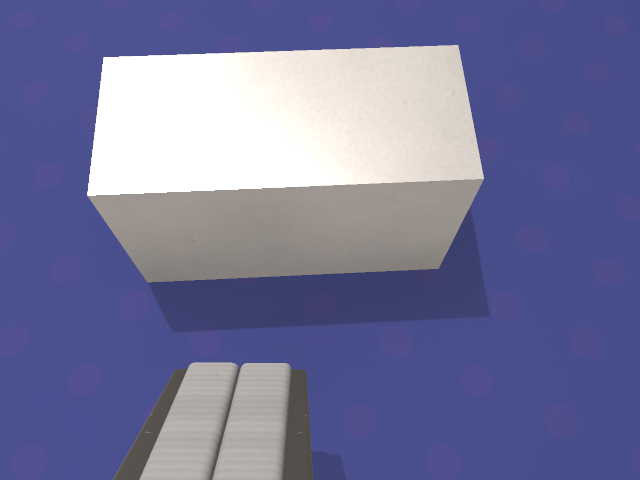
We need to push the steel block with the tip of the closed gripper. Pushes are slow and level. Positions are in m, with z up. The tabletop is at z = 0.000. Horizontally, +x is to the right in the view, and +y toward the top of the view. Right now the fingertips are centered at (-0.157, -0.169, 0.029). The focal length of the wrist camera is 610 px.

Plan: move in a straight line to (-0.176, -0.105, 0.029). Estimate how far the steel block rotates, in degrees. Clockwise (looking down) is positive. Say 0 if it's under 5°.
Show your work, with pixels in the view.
The push goes from (241, 414) to (170, 120).
In the view, it goes mostly up.
The center of mass is at (289, 174). Projected to the push's height, it's at (287, 158).
The push's line passes left of the center of mass.
Pushing up, left of the center of mass, turns it clockwise.
Answer: 45

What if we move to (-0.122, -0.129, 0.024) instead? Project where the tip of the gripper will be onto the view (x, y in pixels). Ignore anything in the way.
(416, 226)

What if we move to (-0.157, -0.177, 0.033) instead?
(236, 462)
